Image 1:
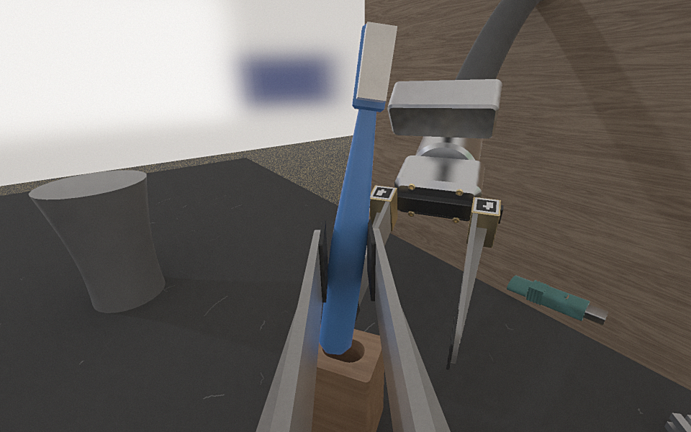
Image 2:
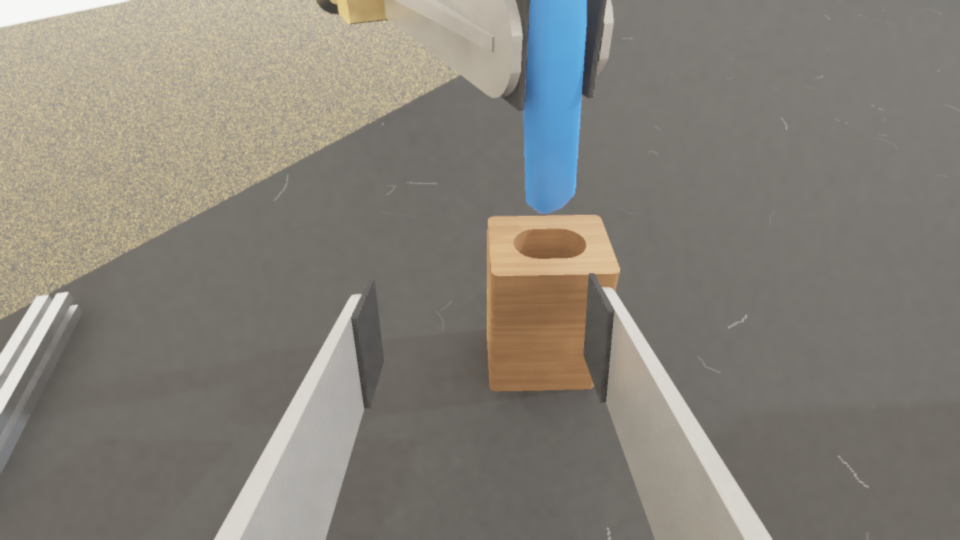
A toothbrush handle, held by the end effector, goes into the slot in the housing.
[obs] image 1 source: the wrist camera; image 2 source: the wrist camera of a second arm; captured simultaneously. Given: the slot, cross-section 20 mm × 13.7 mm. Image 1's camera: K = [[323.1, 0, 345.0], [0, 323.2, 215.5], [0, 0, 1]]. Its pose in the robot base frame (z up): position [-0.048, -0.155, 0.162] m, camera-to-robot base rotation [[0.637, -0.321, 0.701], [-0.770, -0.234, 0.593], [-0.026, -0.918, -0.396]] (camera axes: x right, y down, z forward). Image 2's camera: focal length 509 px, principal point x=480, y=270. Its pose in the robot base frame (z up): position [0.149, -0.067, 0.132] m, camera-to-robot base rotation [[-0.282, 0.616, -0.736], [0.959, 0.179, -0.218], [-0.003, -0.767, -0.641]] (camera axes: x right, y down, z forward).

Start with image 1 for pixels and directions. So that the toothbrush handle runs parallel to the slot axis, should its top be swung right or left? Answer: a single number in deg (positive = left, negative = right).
9
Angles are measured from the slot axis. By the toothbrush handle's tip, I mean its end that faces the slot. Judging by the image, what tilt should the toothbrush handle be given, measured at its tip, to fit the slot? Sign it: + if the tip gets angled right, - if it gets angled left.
9°
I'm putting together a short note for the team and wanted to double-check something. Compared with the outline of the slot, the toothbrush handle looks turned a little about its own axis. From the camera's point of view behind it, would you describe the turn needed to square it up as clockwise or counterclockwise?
Clockwise
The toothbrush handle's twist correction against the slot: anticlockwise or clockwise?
The twist correction is clockwise.
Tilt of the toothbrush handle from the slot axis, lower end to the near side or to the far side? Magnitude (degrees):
near side, 7°
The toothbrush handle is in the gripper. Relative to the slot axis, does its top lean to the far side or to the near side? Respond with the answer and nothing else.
far side
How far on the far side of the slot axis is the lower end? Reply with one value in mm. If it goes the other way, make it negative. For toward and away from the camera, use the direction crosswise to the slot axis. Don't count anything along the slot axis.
-7
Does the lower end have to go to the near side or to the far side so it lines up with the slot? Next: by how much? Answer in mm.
far side, 7 mm
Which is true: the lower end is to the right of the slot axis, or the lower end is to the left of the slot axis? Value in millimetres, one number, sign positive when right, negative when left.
-4
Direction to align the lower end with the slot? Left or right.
right
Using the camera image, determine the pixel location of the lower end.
x=334, y=350
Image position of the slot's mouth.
x=343, y=348
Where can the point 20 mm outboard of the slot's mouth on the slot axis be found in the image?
x=341, y=313
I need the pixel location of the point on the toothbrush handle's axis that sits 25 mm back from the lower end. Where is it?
x=341, y=299
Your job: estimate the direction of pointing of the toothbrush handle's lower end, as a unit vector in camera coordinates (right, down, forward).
[-0.13, 0.95, 0.27]
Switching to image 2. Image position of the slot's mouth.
x=549, y=243
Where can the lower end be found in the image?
x=550, y=205
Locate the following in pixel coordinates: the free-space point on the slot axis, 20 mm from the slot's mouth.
x=556, y=178
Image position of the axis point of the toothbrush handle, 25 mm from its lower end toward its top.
x=551, y=129
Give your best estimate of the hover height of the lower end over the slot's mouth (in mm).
7 mm
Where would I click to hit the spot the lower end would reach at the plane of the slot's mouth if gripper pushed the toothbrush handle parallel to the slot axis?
x=548, y=225
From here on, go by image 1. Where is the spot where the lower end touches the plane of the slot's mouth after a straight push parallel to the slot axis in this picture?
x=334, y=362
